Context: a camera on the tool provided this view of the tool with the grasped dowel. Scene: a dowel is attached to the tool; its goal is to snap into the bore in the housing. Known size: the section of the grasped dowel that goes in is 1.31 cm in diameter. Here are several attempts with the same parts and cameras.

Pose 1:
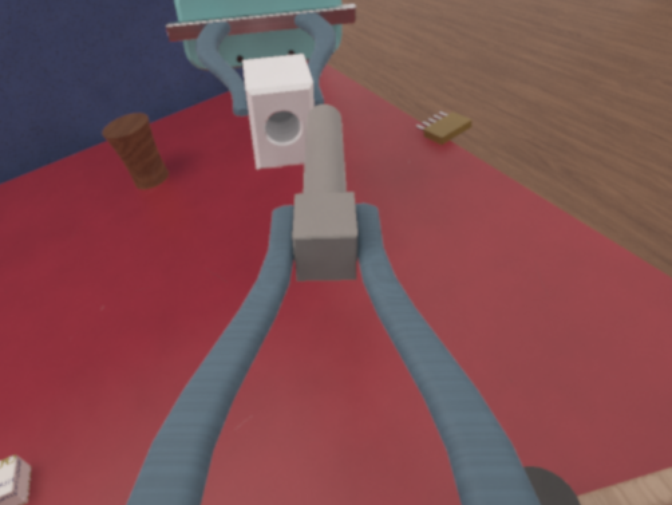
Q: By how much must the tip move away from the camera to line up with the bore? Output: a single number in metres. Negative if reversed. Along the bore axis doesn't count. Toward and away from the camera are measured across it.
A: 0.010
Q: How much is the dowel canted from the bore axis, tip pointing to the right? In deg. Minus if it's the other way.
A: 9
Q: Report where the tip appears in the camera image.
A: (323, 120)
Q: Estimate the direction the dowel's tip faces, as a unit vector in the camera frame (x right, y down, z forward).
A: [0.03, -0.64, 0.77]

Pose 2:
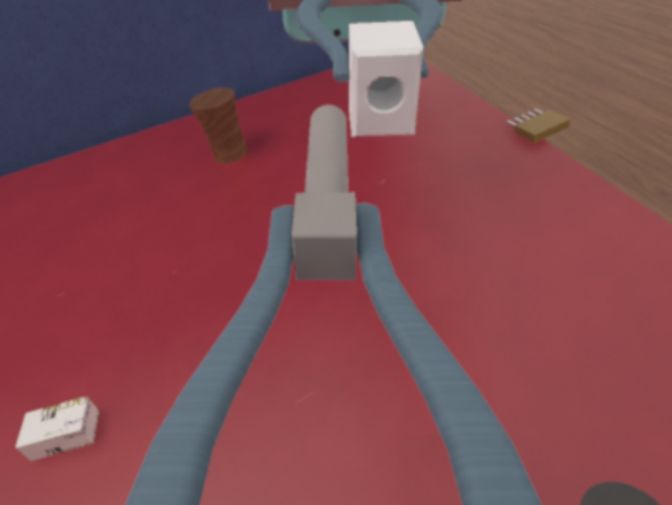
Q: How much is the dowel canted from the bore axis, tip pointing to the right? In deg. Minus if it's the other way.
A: 1
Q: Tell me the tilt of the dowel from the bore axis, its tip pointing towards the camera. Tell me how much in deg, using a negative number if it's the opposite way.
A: 0
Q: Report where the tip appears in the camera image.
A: (328, 121)
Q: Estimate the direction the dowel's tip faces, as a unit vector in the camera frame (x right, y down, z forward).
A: [0.05, -0.64, 0.77]

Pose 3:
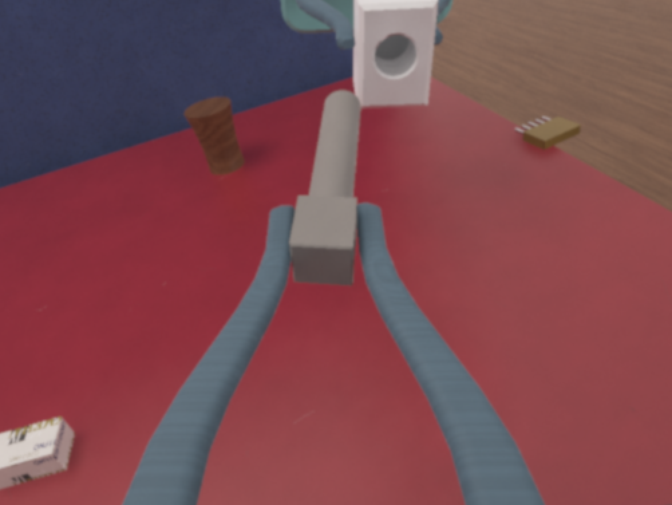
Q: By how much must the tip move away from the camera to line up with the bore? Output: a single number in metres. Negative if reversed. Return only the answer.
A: -0.010
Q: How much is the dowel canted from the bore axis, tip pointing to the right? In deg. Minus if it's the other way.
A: 8
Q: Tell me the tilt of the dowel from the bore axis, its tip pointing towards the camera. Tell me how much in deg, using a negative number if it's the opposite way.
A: 9
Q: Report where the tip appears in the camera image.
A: (342, 106)
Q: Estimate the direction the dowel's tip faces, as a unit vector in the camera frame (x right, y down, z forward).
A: [0.13, -0.72, 0.68]
